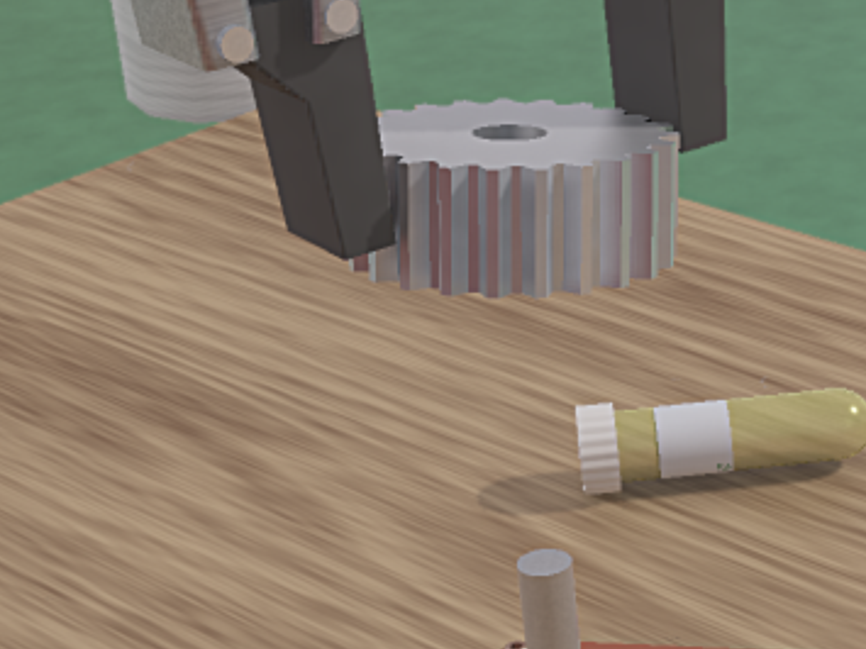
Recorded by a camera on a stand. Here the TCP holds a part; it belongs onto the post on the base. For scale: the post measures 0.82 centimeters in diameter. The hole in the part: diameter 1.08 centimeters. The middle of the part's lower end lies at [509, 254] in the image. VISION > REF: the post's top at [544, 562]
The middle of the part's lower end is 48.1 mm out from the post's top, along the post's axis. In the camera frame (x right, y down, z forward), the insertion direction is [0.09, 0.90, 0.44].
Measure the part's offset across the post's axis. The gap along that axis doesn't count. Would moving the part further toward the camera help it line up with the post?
Yes

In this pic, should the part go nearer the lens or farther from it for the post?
Nearer

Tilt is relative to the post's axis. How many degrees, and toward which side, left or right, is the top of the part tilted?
5.8 degrees, right

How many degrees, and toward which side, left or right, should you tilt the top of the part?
5.8 degrees, left

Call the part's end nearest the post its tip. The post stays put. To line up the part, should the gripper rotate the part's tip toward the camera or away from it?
Rotate the tip 7.7° away from the camera.

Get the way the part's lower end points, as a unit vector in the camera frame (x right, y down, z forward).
[0.00, 0.95, 0.31]

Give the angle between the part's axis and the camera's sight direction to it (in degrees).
75.6

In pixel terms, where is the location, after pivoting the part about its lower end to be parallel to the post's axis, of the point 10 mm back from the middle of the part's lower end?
[502, 189]

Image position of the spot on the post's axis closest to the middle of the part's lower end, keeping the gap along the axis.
[512, 262]

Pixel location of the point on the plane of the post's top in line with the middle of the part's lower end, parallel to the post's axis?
[541, 552]

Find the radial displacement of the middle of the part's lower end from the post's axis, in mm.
3.1
